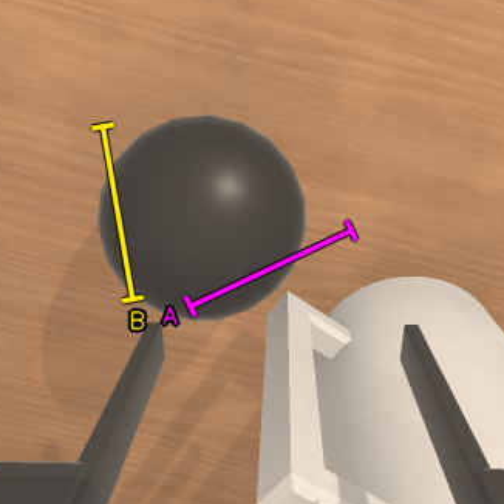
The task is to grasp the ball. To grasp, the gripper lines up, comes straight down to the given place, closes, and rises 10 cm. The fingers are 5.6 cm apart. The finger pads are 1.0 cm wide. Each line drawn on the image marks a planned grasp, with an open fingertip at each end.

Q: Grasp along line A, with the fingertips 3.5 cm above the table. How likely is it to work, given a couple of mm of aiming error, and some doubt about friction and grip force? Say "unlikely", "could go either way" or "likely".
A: unlikely
